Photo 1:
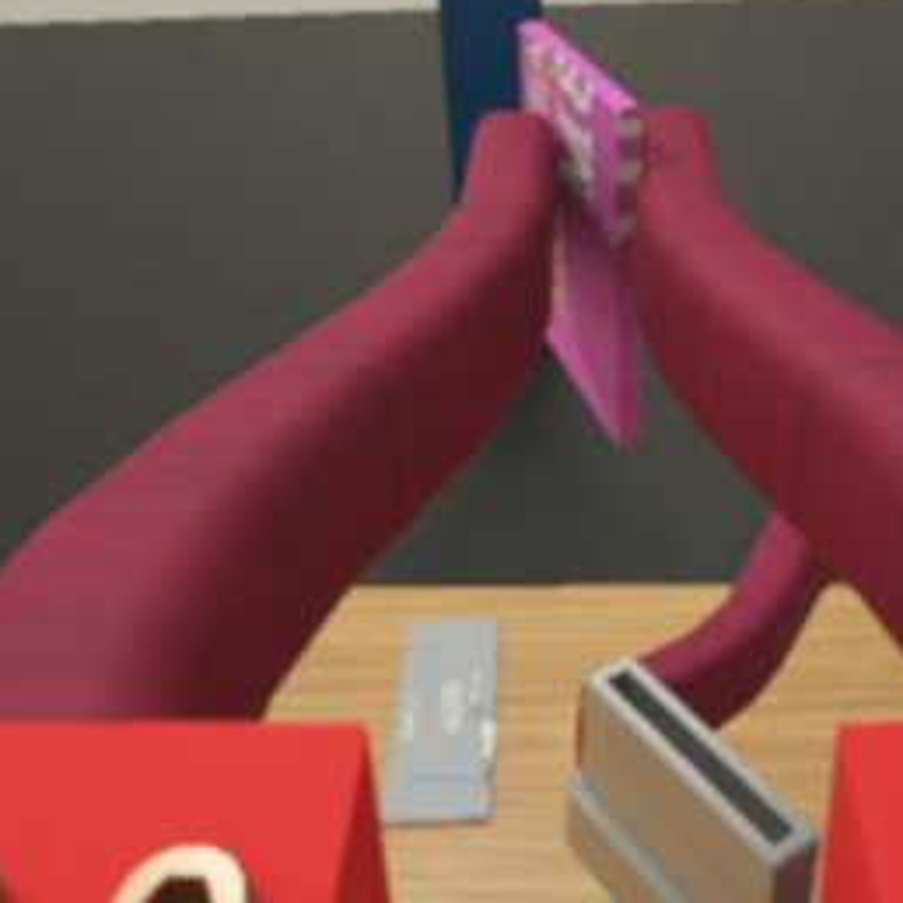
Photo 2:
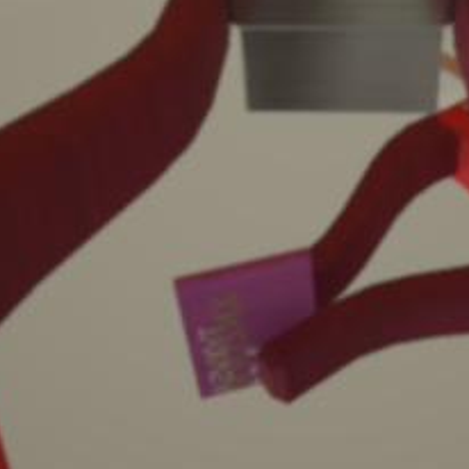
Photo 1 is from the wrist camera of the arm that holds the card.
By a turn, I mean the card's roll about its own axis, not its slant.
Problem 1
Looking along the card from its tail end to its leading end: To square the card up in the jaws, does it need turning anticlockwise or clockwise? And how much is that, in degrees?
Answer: 20 deg clockwise
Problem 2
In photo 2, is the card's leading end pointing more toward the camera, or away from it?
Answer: Toward
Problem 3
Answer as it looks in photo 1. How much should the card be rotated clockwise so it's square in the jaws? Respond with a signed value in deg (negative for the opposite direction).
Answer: 20
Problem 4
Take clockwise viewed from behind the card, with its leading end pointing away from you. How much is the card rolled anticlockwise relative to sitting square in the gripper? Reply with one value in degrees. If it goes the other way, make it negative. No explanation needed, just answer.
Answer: 20
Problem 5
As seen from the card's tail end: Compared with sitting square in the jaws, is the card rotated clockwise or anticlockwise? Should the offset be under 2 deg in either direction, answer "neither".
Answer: Anticlockwise
